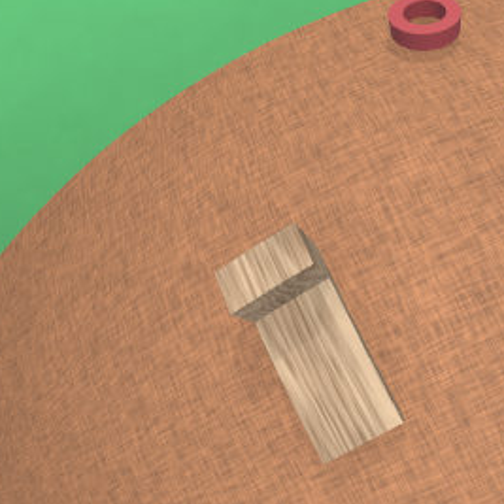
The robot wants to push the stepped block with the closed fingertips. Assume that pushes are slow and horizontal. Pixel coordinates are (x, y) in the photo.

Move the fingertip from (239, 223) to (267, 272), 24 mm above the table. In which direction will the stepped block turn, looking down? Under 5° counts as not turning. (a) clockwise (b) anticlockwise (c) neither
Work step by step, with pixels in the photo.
In the photo, it goes mostly down.
The center of mass is at (303, 326). Projected to the push's height, it's at (297, 324).
The push's line passes through the center of mass.
Pushing down, through the center of mass, slides it with almost no turn.
Answer: c
